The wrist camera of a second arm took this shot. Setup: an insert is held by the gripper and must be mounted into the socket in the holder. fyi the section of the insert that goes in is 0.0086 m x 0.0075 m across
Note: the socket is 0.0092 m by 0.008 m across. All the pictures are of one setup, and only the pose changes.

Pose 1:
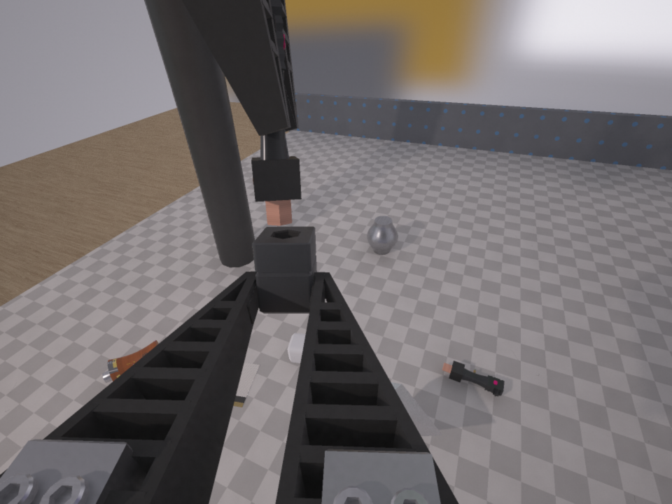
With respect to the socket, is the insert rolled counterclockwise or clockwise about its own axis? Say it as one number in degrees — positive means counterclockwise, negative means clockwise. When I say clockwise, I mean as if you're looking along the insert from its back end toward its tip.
14
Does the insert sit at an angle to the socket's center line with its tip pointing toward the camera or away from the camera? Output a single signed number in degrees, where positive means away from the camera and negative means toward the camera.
0
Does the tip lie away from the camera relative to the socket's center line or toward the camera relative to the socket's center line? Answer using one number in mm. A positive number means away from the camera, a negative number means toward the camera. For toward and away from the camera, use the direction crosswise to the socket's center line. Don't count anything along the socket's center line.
-0.2
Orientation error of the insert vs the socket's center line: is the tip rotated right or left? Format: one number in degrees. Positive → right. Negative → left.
0
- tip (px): (279, 222)
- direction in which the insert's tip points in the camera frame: [0.02, 0.94, 0.34]

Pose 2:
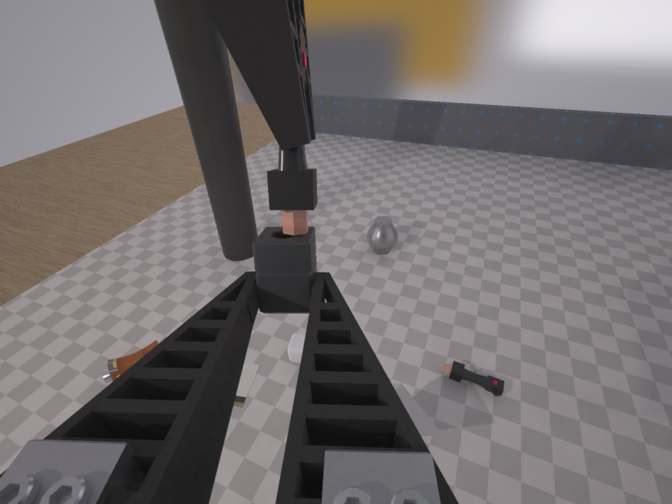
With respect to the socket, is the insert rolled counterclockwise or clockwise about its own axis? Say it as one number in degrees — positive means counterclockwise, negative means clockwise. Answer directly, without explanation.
0
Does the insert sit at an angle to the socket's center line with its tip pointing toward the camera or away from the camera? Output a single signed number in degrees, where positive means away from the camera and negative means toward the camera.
-3
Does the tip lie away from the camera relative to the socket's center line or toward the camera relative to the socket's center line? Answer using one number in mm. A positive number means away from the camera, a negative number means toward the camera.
0.4
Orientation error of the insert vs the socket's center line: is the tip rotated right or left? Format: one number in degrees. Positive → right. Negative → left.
-1
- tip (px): (296, 232)
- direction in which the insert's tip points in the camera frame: [0.01, 0.96, 0.29]

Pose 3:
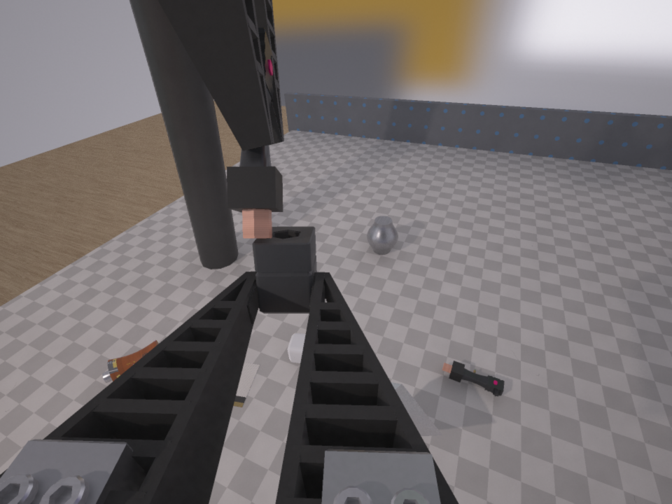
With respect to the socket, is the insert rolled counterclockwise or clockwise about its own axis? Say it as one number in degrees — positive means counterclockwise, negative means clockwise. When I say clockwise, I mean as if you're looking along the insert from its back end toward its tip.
3
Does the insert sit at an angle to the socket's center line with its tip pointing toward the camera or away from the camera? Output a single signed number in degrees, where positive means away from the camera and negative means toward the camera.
-17
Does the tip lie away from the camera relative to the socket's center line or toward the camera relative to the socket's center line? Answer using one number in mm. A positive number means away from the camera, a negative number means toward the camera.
-6.9
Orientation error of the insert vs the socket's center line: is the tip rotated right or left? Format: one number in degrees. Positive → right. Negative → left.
-4
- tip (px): (257, 238)
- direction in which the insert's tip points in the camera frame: [0.01, 1.00, 0.04]

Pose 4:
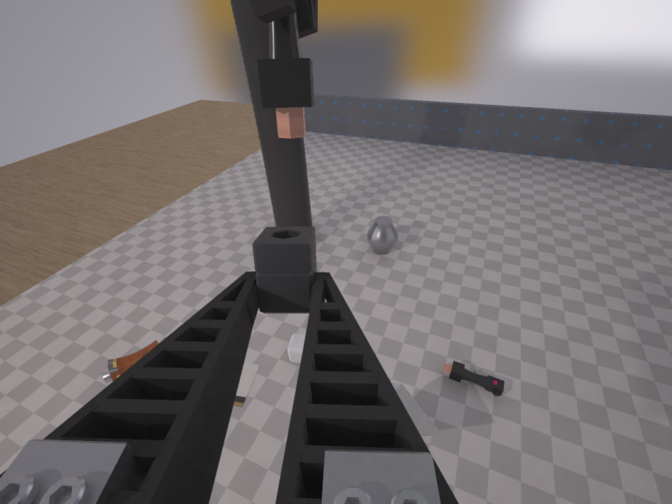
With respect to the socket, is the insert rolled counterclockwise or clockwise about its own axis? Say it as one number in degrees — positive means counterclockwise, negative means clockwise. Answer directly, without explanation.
2
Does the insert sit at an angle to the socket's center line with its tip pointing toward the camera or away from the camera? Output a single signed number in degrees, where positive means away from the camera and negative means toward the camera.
7
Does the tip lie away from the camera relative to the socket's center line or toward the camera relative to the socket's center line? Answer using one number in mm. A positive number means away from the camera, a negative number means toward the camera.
1.5
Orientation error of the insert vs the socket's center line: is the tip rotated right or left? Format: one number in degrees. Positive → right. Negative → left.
1
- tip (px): (292, 136)
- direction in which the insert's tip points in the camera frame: [0.02, 0.89, 0.45]
